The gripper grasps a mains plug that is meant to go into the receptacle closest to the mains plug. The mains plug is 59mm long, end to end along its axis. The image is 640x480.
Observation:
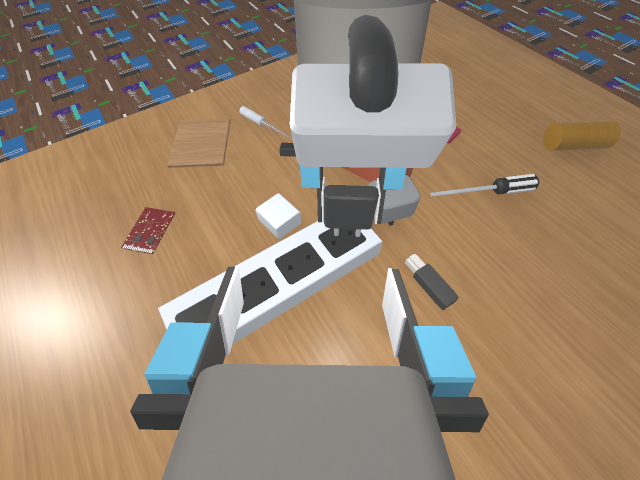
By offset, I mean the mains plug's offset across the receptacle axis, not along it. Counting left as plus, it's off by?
-4.1 mm

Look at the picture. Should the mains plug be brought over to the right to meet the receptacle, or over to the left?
left

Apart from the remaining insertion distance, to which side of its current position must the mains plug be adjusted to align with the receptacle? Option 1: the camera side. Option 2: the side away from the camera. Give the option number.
2

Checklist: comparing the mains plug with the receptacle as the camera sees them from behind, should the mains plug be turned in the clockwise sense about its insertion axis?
No

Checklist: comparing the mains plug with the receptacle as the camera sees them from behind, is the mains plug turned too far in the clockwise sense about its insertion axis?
Yes
